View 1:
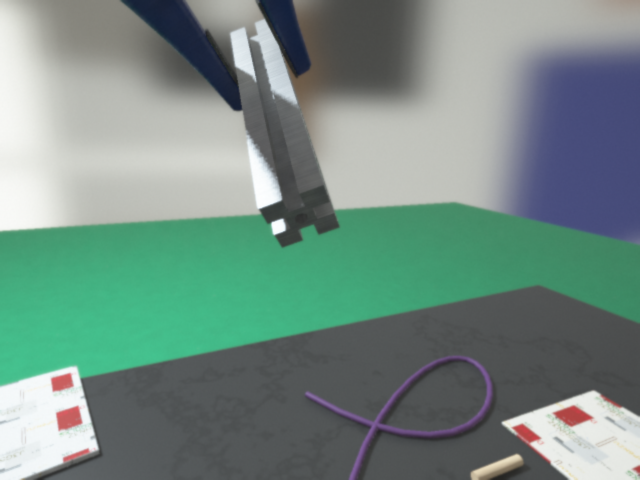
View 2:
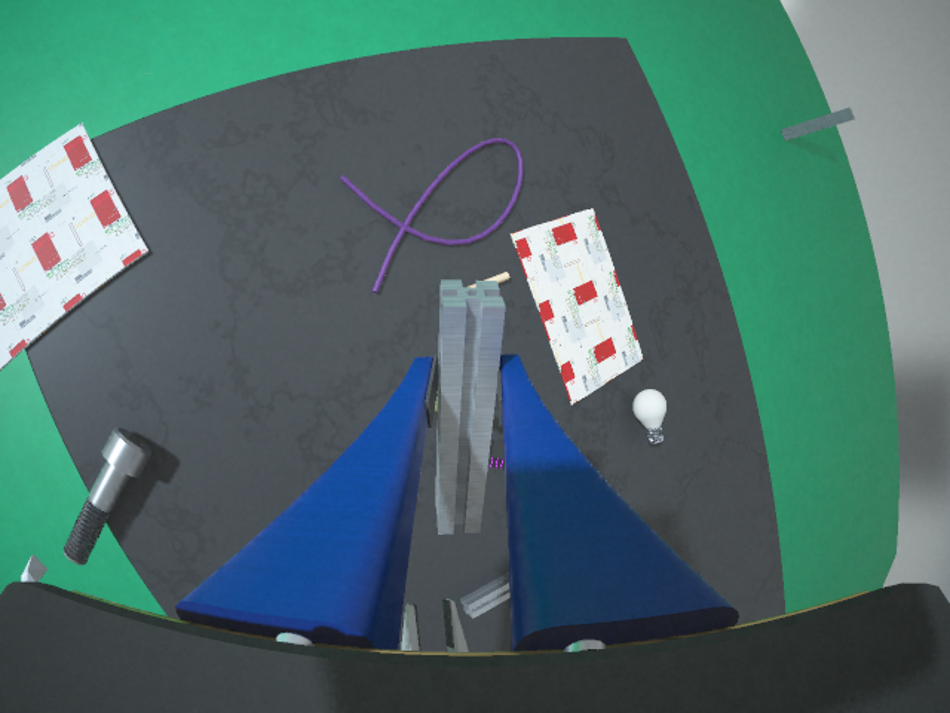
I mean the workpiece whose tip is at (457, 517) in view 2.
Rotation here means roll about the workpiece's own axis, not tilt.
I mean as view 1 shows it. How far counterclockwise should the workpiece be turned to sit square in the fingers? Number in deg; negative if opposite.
7
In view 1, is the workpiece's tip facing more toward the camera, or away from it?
toward
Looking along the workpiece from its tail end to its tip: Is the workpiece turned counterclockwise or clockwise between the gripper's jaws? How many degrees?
counterclockwise, 7°
